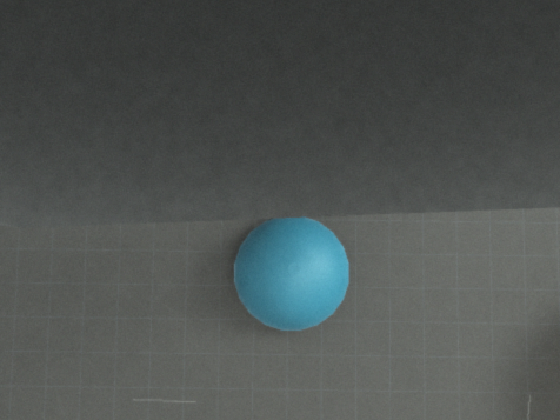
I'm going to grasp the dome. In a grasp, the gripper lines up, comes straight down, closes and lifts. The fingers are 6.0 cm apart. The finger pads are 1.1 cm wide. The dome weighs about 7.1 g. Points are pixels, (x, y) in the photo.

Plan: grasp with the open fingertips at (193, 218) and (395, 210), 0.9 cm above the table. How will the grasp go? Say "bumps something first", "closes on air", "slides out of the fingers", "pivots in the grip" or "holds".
slides out of the fingers
